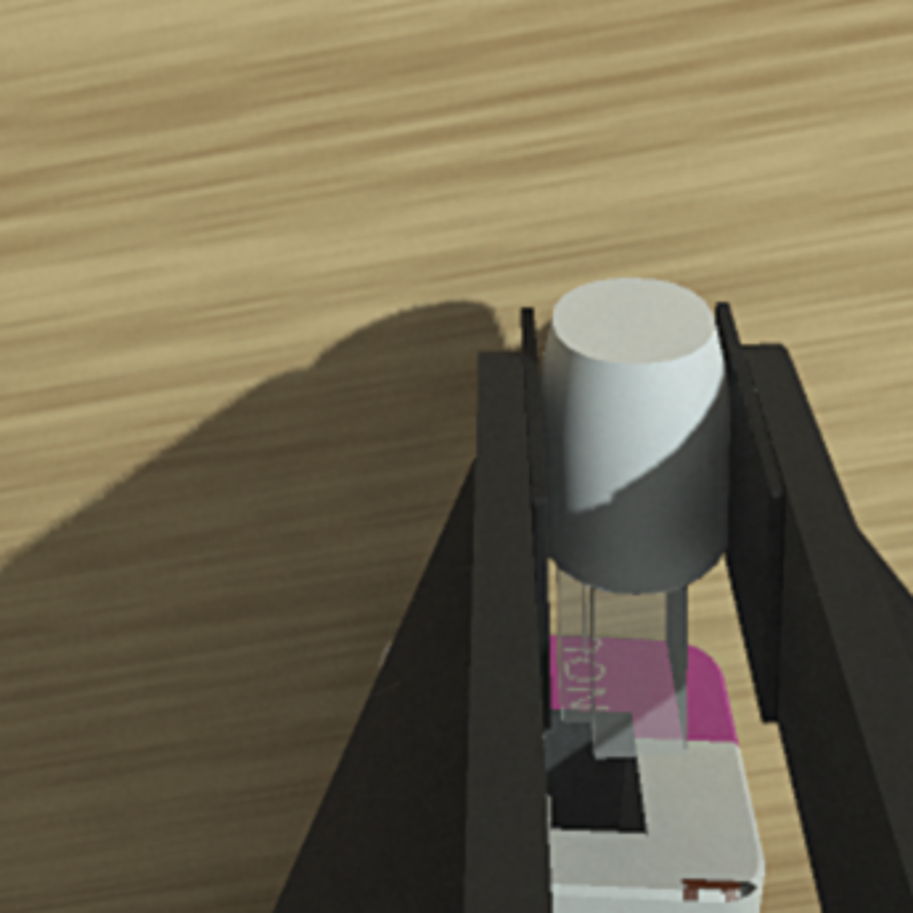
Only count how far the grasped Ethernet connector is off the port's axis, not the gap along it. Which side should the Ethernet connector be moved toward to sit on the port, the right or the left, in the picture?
left
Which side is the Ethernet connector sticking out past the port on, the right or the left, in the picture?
right
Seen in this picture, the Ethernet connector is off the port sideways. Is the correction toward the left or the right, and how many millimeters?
Toward the left, 2 mm
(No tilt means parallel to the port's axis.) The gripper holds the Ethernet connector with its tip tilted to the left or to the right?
The tip is tilted to the right.
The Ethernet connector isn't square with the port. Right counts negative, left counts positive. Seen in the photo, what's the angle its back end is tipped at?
5°
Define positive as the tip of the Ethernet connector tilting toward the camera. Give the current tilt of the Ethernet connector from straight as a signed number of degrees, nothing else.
-3
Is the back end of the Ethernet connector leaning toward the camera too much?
Yes
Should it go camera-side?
No.
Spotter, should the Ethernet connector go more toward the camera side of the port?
No
